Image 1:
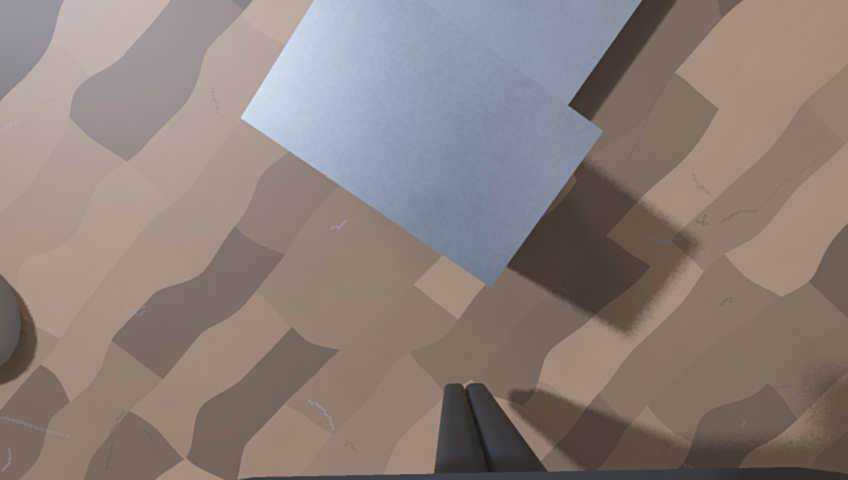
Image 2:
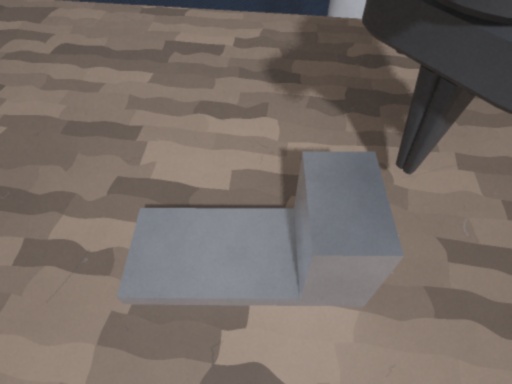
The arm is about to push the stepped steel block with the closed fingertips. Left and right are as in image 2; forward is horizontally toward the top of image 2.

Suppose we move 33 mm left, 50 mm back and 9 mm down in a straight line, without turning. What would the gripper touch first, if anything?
The stepped steel block
